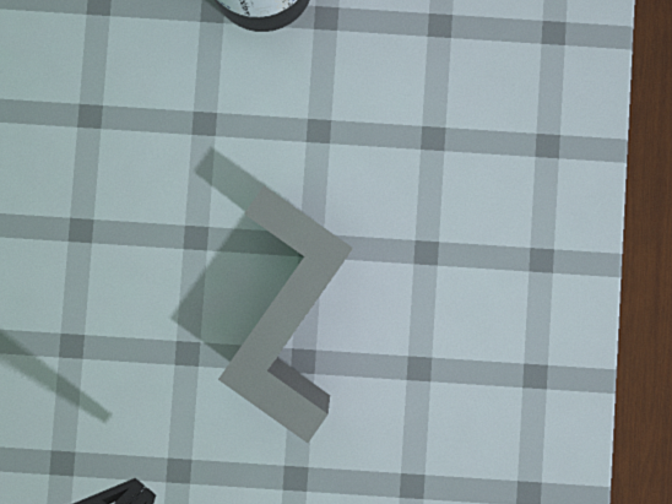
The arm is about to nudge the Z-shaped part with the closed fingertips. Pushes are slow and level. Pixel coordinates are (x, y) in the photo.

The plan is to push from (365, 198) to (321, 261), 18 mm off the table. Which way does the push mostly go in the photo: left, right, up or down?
down

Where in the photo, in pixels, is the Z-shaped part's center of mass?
(289, 310)

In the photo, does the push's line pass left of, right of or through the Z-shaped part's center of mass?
Through it

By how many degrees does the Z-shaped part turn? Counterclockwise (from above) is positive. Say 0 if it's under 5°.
0
